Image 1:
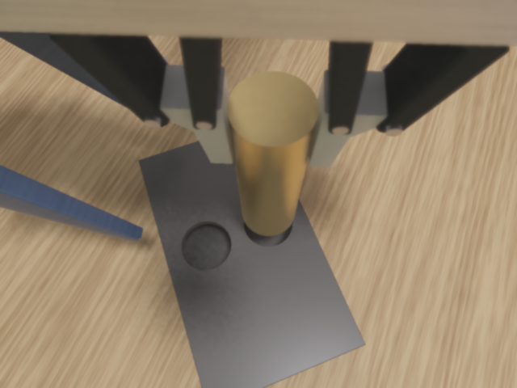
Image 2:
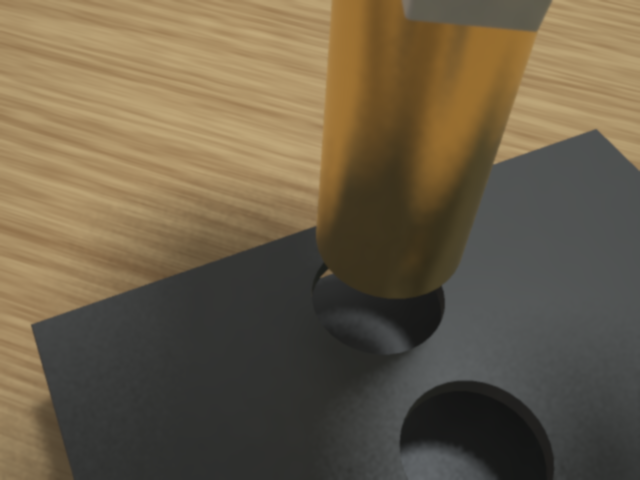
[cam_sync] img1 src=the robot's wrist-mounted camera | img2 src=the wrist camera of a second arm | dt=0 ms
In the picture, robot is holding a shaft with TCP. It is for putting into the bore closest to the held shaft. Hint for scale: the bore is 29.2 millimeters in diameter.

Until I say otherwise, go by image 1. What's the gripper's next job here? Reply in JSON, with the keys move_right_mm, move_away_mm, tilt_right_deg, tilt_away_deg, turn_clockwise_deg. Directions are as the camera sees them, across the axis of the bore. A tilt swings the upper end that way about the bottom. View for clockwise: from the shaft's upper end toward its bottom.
{"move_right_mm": 0.0, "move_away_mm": -0.1, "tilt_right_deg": 0, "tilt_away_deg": 0, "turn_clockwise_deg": 0}
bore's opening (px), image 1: (268, 222)
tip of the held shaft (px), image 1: (268, 210)
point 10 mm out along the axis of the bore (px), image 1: (268, 217)
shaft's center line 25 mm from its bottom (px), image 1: (269, 192)
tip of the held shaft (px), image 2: (389, 237)
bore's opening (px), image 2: (378, 295)
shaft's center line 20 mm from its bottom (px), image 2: (403, 165)
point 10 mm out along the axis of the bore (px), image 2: (383, 268)
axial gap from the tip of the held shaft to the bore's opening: 20 mm
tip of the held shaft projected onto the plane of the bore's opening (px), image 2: (378, 295)
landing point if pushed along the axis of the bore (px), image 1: (268, 222)

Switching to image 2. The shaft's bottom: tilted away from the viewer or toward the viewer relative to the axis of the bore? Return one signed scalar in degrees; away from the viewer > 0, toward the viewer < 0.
0
